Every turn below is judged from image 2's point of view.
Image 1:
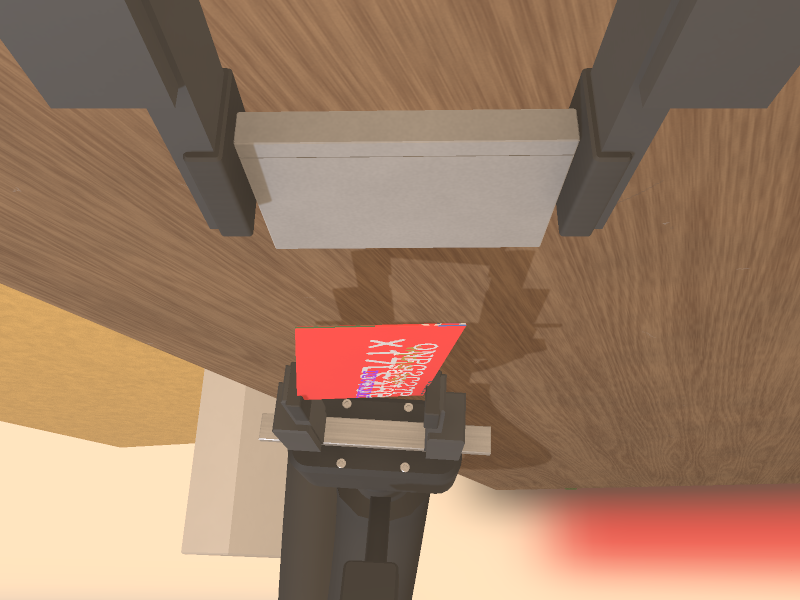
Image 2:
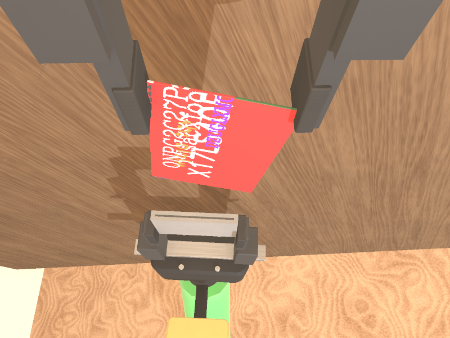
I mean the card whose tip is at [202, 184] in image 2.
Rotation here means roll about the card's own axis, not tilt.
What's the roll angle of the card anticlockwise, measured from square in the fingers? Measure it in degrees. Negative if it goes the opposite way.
-8

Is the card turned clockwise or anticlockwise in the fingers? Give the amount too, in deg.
Clockwise, 8 degrees

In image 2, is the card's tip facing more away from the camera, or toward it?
Away
